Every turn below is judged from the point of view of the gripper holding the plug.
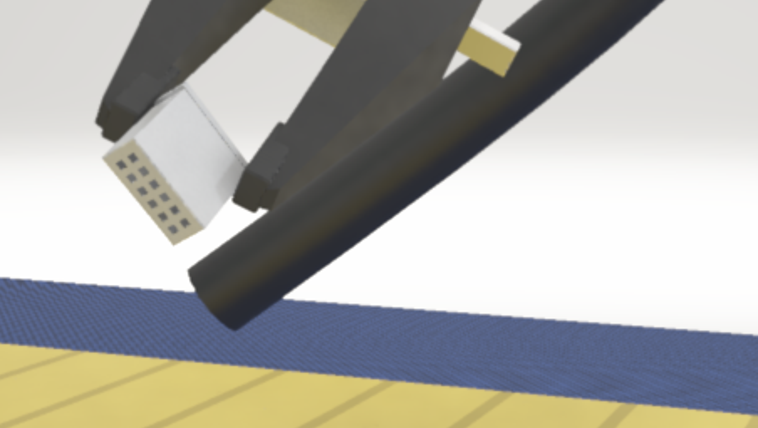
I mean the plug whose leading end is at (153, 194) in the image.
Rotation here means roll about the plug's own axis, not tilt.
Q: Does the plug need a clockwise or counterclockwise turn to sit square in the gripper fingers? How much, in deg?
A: 31 deg clockwise

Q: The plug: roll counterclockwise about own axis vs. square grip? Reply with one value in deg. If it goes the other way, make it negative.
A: 31
